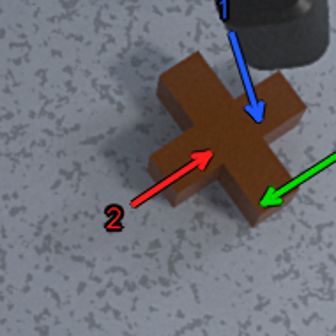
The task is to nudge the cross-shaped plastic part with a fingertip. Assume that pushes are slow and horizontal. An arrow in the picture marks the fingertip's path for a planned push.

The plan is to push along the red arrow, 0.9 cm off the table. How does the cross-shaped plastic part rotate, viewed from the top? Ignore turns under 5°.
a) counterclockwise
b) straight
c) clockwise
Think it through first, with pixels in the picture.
The push goes from (133, 204) to (209, 154).
In the picture, it goes mostly right.
The center of mass is at (225, 140). Projected to the push's height, it's at (224, 144).
The push's line passes through the center of mass.
Pushing right, through the center of mass, slides it with almost no turn.
Answer: b
